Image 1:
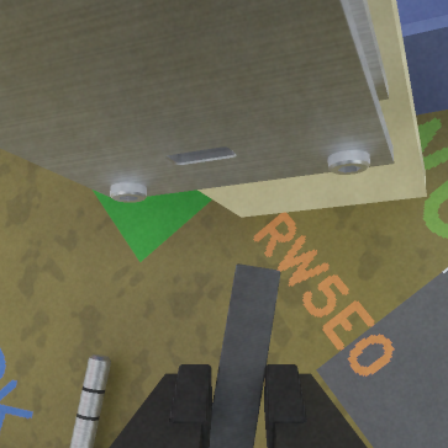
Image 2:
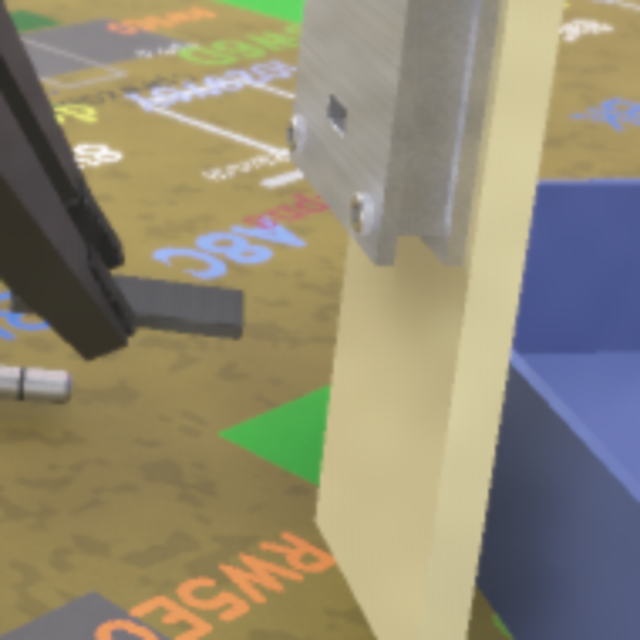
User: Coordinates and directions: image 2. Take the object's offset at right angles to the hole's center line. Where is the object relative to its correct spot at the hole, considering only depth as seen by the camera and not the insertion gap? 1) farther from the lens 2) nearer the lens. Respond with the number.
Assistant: 1

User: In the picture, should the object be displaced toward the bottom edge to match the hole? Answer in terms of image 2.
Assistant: No

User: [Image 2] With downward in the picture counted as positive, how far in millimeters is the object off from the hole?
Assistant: +30 mm

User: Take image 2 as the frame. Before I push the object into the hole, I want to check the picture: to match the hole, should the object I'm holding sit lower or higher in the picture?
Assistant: higher

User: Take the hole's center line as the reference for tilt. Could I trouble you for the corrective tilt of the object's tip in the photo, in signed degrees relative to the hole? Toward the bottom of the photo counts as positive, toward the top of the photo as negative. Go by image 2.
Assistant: -7°

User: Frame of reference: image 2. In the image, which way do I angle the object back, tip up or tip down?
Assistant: Tip up

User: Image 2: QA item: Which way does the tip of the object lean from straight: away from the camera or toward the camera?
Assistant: The tip leans 8° toward the camera.

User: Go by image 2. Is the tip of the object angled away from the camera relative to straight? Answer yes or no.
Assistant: no

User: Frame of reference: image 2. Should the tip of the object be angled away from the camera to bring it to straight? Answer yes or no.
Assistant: yes
